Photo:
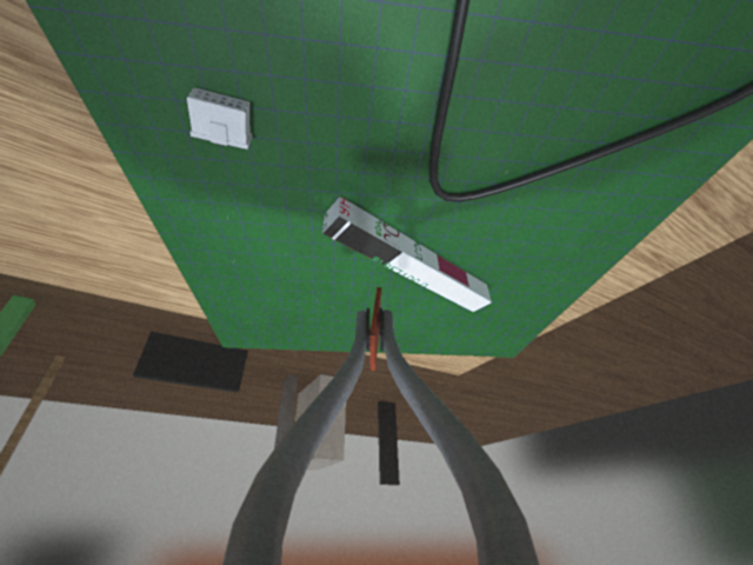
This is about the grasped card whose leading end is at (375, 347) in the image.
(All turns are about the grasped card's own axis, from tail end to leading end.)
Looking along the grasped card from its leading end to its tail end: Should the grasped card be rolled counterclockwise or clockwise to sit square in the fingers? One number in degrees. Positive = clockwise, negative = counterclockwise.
8
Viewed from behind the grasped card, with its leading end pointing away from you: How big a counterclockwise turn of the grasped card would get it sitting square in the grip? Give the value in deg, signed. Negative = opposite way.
8
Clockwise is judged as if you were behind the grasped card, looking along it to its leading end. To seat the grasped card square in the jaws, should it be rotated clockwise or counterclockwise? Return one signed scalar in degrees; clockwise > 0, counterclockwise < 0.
-8
